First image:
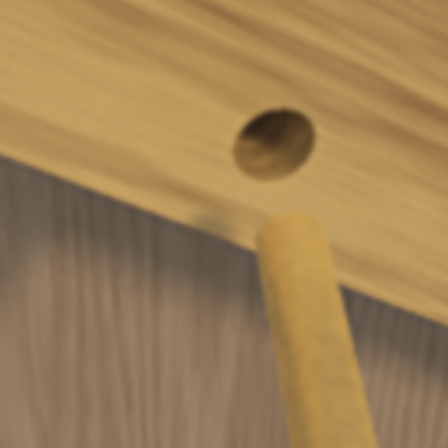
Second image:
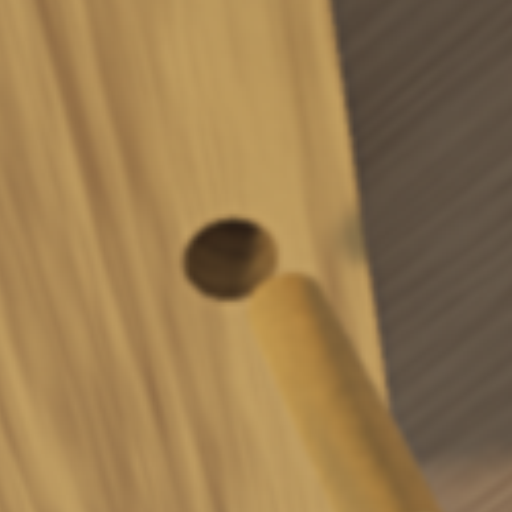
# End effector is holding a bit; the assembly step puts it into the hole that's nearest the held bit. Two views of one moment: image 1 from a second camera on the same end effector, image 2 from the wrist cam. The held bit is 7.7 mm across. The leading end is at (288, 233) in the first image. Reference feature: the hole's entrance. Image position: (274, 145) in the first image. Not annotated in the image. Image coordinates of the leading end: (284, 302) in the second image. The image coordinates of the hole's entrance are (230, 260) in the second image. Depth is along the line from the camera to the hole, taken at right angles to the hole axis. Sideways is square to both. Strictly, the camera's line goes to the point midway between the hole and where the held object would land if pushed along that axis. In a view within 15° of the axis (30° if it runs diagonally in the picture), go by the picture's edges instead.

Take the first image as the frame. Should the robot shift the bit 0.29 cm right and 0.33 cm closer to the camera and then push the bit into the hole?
No. Tilt the bit's rear end 9° right, pivoting on its leading end. Then make that move, and guide it straight in.
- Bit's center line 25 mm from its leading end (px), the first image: (325, 409)
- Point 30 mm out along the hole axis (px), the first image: (360, 312)
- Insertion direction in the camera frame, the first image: [-0.16, -0.66, 0.74]
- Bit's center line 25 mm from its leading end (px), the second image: (370, 479)
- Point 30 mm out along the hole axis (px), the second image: (265, 445)
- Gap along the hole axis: 1.13 cm
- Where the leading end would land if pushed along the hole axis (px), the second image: (269, 242)
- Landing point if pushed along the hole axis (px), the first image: (261, 177)
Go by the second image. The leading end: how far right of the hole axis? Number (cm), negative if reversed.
0.42
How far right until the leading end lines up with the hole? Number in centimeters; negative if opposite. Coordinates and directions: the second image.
-0.42
